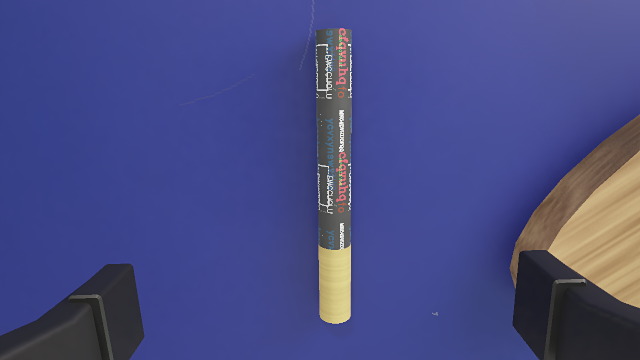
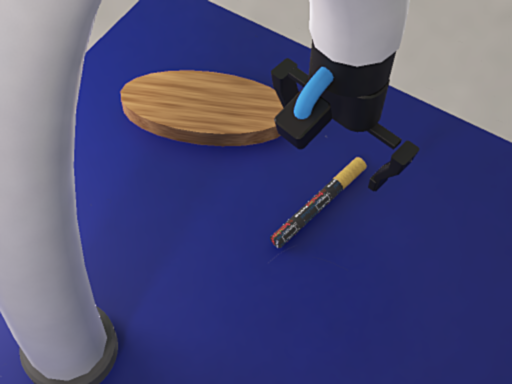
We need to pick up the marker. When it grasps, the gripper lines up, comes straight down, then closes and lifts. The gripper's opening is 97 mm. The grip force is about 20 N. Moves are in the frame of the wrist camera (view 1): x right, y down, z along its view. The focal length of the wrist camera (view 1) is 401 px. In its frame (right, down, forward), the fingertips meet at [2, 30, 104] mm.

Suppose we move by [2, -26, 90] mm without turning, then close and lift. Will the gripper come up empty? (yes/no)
no
